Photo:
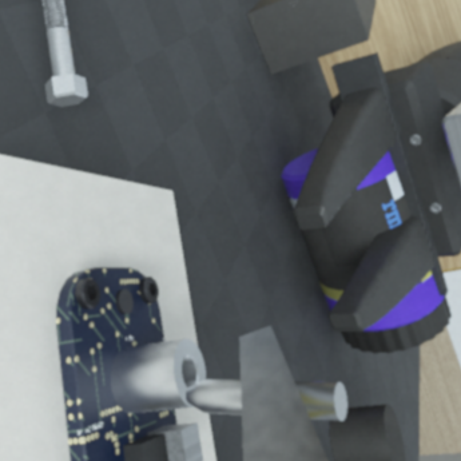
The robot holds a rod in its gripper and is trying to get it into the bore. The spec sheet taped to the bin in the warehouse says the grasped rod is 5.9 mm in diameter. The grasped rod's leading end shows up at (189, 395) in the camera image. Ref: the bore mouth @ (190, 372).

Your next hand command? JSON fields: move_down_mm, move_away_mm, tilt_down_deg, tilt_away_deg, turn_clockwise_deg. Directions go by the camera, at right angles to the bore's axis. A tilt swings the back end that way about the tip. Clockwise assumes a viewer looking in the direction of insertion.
{"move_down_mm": -4.2, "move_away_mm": 4.7, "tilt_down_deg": -7, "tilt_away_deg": 3, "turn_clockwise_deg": 0}

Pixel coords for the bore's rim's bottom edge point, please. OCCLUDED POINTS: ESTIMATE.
(192, 388)

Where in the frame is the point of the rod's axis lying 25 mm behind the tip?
(315, 400)

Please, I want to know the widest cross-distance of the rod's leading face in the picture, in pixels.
17 px

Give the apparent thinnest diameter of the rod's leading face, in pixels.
8 px

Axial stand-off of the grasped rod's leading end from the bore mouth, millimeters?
2 mm

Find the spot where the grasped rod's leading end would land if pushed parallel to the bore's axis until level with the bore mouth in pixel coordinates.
(180, 396)

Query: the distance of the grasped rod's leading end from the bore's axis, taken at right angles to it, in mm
6 mm
